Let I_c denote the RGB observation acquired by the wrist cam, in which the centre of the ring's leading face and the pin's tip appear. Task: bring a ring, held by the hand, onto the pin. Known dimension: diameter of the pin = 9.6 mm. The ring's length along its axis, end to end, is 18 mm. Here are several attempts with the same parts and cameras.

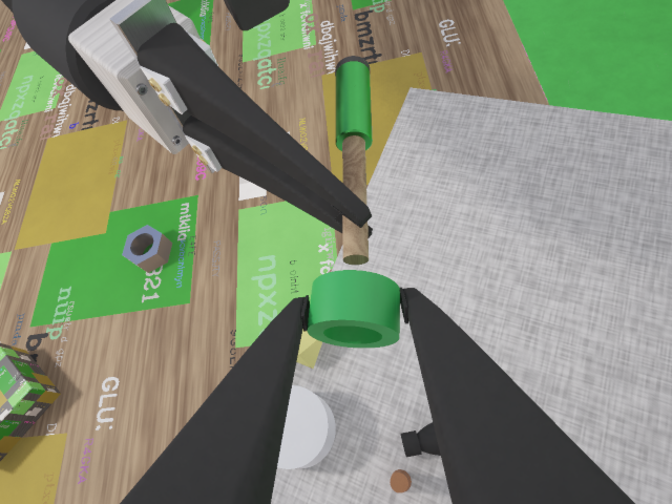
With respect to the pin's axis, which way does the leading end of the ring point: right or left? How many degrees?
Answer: right, 4°
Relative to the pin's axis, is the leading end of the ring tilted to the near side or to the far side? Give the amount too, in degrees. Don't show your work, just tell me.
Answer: far side, 3°
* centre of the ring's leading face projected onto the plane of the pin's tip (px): (355, 263)
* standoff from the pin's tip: 10.1 mm

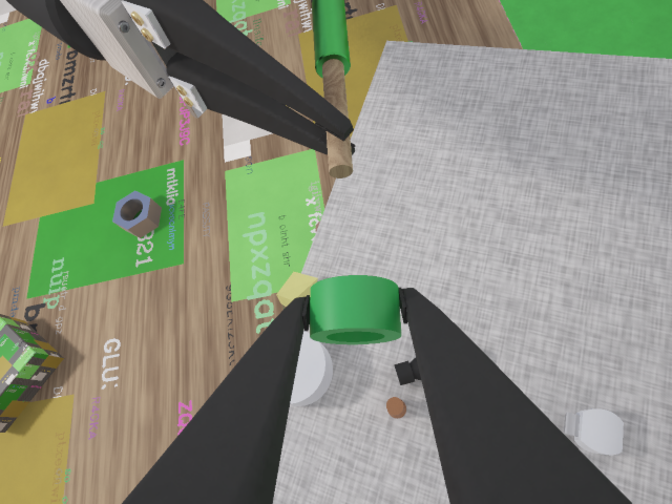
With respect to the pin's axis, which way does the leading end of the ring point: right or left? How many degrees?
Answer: right, 3°
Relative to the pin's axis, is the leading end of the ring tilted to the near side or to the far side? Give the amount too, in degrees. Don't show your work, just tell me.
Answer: 0°
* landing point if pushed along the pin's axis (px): (344, 178)
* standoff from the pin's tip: 46.7 mm

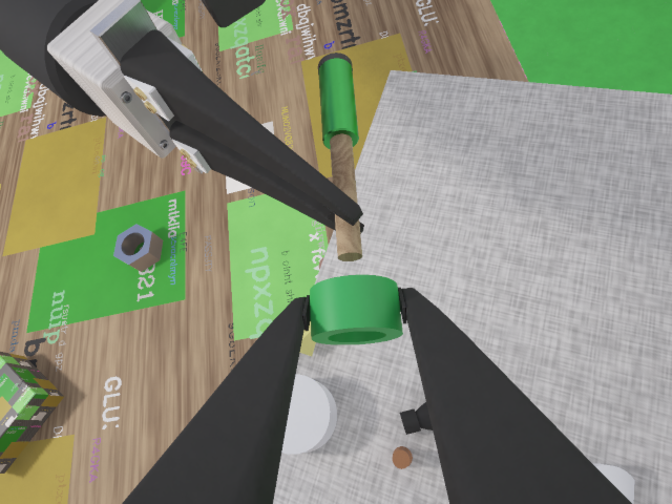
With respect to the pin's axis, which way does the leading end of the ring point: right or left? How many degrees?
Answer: 0°
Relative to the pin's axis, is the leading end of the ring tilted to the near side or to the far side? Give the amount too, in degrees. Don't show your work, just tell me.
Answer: 0°
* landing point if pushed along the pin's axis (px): (350, 254)
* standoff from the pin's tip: 13.6 mm

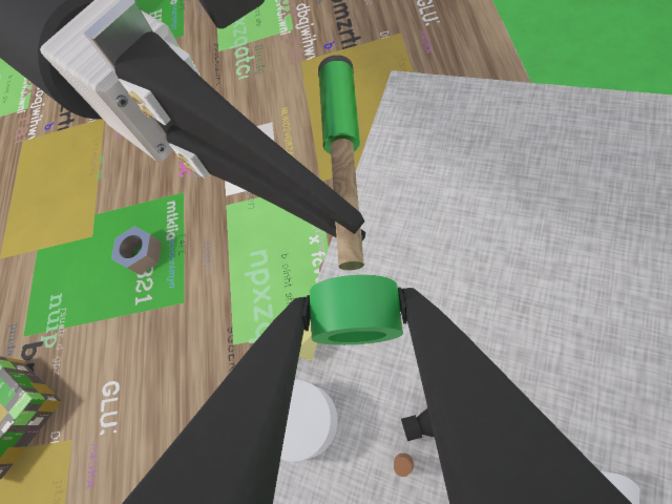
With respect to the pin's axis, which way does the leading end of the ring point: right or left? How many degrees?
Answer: 0°
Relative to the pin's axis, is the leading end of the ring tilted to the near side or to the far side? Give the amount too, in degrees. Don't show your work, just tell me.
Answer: 0°
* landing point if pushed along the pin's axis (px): (351, 266)
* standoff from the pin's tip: 8.9 mm

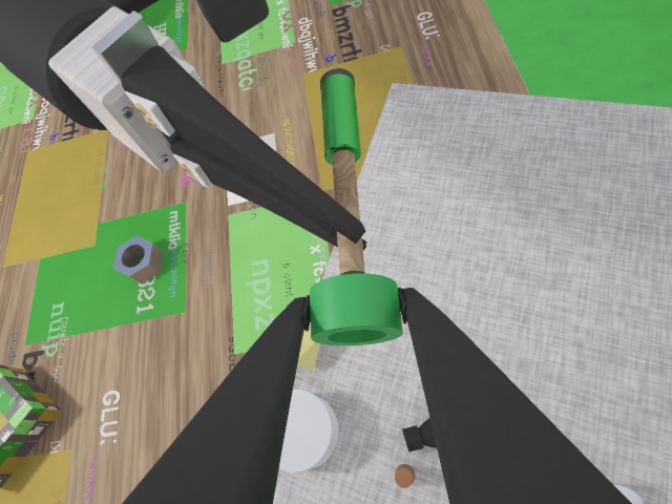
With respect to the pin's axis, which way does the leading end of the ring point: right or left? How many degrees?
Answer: 0°
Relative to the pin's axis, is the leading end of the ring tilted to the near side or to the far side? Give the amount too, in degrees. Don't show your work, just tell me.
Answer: 0°
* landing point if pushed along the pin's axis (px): (351, 272)
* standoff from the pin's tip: 6.3 mm

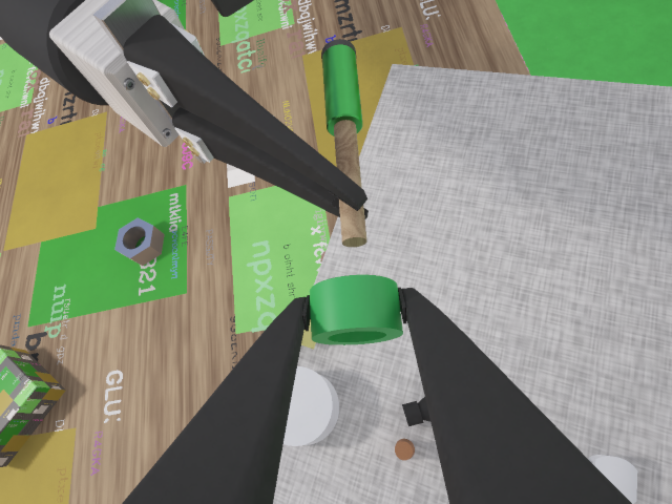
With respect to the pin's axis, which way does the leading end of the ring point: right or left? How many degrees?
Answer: 0°
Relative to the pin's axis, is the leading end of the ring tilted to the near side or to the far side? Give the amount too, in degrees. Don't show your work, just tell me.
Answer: 0°
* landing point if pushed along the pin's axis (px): (349, 242)
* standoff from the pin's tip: 18.5 mm

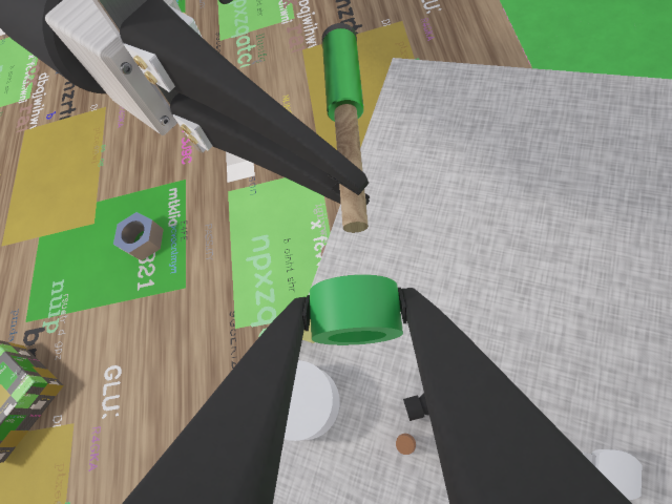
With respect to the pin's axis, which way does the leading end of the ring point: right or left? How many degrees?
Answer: 0°
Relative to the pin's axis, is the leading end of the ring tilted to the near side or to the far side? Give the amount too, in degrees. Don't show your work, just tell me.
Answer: 0°
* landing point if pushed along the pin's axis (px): (348, 233)
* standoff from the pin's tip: 22.4 mm

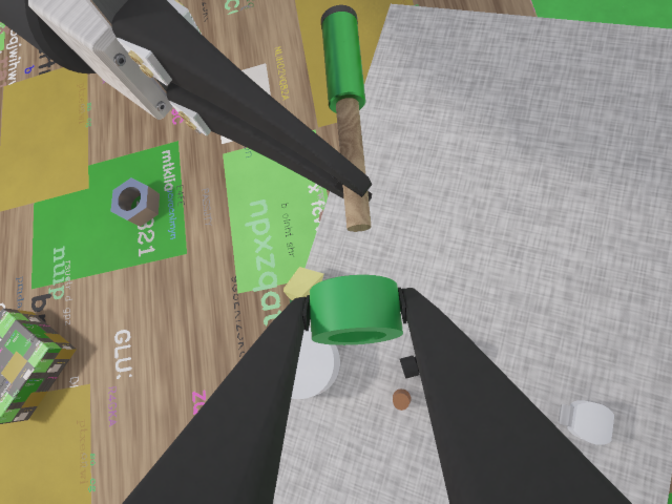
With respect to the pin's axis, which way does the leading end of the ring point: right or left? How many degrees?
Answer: 0°
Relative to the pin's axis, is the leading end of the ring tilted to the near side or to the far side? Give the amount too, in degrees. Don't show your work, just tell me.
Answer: far side, 8°
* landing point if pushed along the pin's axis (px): (347, 225)
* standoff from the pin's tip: 24.1 mm
